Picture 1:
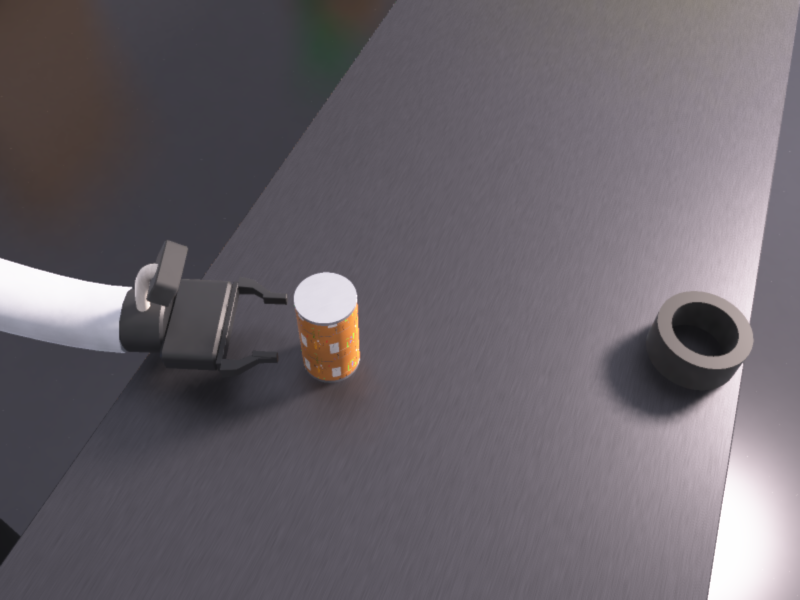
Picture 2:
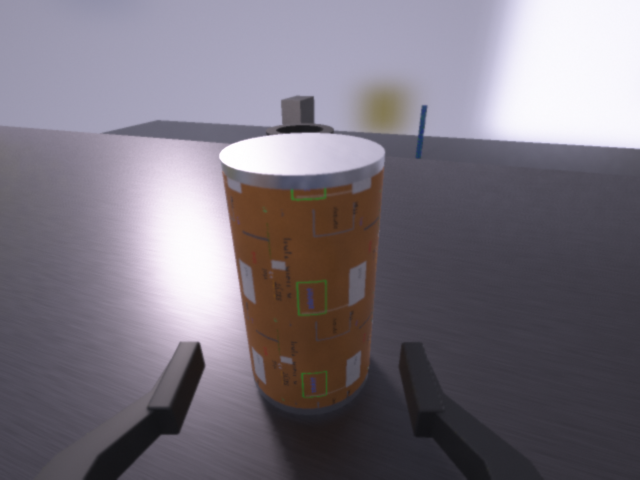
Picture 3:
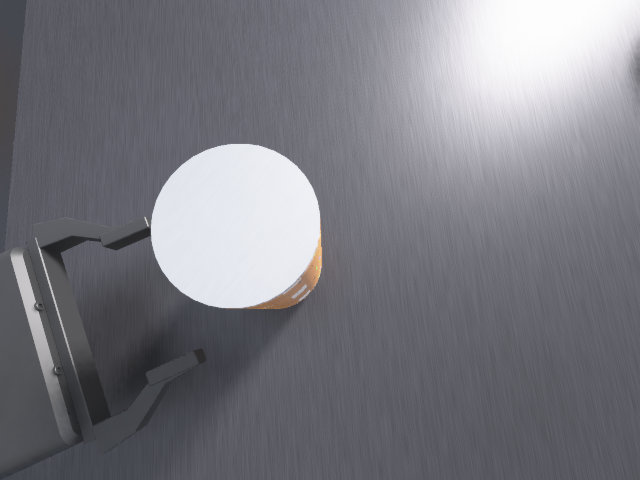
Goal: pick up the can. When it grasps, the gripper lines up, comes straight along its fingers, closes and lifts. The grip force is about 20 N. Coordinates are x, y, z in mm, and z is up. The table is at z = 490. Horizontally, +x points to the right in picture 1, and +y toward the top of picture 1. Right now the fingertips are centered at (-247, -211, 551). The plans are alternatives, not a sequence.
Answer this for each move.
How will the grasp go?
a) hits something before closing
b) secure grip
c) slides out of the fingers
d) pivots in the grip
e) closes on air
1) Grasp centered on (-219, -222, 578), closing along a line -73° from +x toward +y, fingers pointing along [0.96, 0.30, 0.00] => c
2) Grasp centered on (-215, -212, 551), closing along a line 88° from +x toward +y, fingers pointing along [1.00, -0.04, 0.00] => c
